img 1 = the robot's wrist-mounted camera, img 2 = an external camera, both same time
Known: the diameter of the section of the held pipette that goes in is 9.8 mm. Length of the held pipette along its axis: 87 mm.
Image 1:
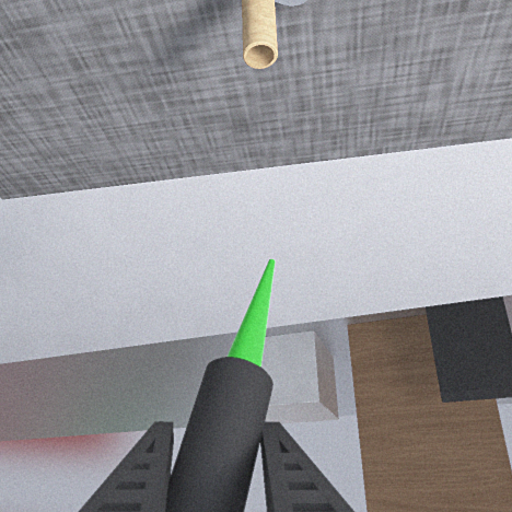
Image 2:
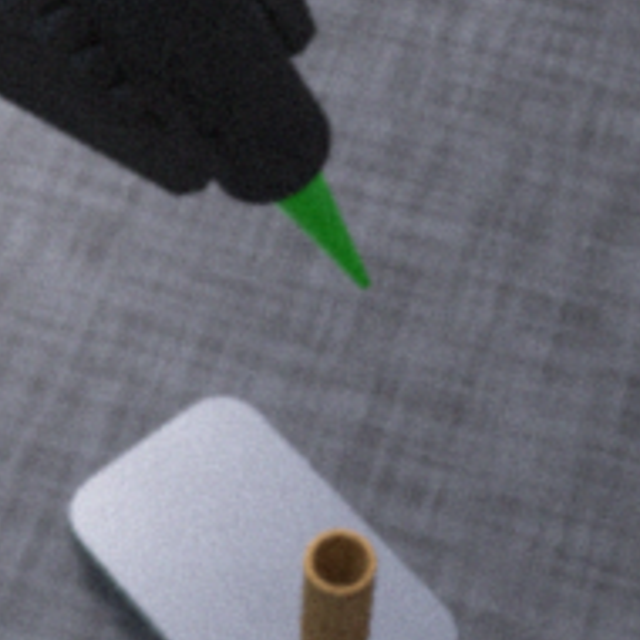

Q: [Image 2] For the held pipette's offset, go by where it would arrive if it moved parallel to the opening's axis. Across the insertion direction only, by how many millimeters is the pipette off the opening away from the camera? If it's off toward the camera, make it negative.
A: +0.8 mm

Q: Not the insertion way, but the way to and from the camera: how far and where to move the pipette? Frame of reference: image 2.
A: 0.8 mm closer to the camera

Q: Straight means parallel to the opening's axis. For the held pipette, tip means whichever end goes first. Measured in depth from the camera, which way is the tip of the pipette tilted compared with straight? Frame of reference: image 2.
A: Away from the camera

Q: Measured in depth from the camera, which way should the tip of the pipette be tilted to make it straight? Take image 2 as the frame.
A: Toward the camera

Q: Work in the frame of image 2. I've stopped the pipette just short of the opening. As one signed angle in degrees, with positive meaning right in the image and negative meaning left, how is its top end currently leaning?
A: -20°

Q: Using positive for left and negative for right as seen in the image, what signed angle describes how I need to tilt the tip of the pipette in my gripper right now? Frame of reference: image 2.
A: 20°
